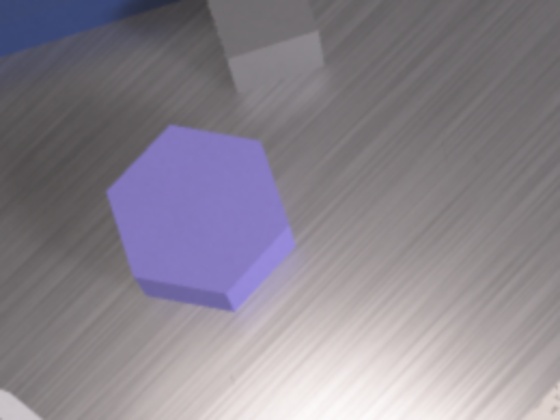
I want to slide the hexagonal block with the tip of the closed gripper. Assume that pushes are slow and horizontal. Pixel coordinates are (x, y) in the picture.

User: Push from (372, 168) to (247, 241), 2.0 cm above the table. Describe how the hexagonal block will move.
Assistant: It slides, and turns clockwise by about 30° (seen from above).
